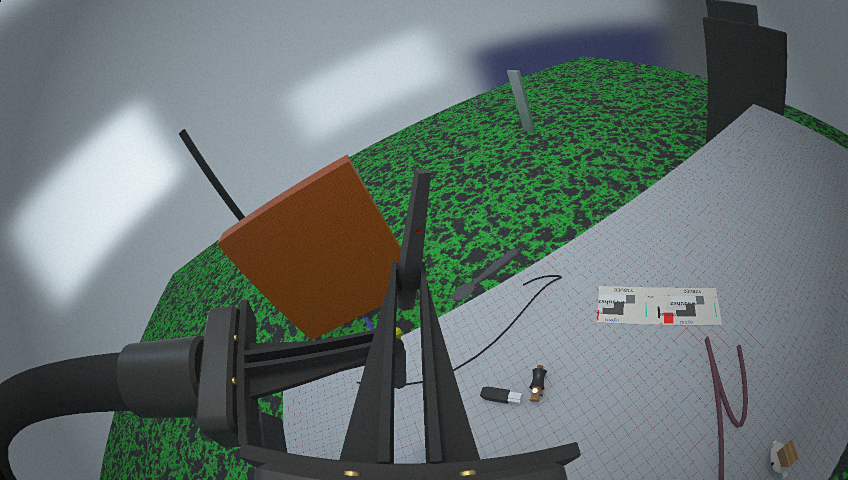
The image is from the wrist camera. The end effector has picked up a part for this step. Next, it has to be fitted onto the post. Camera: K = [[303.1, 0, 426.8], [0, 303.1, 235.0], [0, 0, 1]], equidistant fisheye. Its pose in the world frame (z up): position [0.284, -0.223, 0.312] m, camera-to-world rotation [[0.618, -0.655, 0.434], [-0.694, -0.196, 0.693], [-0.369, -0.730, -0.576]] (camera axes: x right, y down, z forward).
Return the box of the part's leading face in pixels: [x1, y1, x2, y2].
[395, 296, 414, 310]
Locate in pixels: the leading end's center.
(405,303)
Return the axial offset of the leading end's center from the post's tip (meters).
0.0259 m
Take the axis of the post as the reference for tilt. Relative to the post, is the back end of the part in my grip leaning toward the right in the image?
Yes
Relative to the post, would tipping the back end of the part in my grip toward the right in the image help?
No
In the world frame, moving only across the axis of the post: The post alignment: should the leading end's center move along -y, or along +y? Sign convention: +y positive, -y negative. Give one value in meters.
0.0043
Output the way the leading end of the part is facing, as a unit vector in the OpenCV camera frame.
[-0.13, 0.82, 0.56]
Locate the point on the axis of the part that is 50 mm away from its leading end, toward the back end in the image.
(414,234)
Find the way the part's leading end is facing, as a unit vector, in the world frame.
[-0.38, 0.32, -0.87]
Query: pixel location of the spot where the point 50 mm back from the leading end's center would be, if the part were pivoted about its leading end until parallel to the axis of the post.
(405,234)
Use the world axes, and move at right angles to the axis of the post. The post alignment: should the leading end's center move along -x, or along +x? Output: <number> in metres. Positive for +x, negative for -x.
-0.0039
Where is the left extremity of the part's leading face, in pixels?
(395,303)
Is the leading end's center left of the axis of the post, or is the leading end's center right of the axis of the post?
Right
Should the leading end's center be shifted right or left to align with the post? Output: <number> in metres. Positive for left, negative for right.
0.0064
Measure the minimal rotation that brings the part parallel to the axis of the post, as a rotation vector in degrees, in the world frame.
[-3, -4, 0]
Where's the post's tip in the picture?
(395,329)
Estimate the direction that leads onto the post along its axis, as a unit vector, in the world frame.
[-0.32, 0.27, -0.91]
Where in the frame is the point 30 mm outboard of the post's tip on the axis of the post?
(394,298)
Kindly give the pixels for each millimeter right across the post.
1.5
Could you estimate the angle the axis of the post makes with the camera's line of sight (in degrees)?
37 deg
